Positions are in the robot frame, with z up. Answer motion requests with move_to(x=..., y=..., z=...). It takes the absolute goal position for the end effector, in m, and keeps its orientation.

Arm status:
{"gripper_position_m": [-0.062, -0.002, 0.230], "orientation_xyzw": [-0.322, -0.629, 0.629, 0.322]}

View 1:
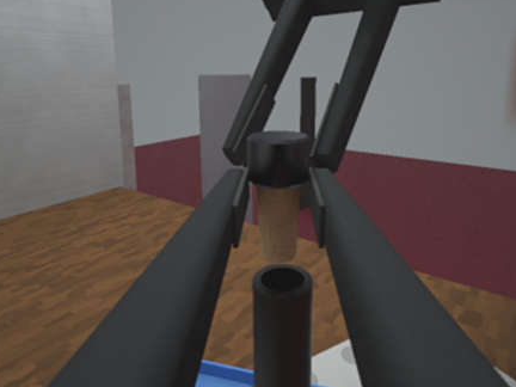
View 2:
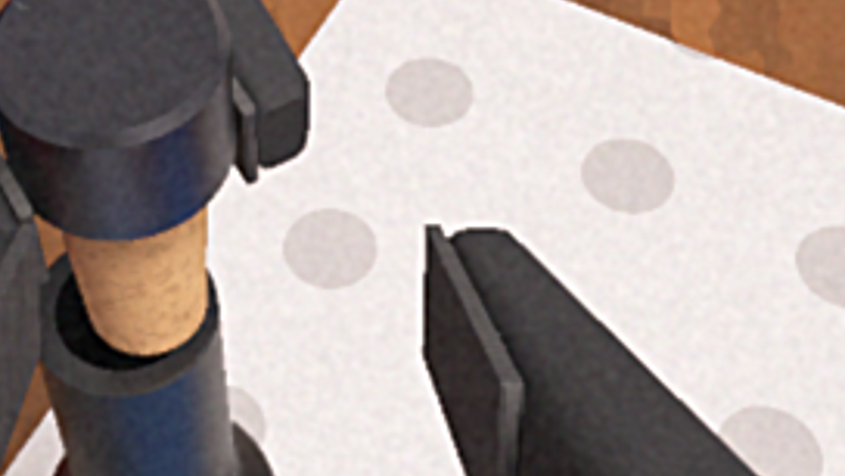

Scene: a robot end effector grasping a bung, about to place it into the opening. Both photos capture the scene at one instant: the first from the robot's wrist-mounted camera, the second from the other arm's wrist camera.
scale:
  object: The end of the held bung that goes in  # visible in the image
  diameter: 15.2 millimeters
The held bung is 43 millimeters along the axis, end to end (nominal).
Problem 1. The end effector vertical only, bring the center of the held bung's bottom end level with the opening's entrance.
move_to(x=-0.062, y=-0.002, z=0.223)

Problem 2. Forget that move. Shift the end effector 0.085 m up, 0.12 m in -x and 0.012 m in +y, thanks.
move_to(x=-0.182, y=0.010, z=0.315)
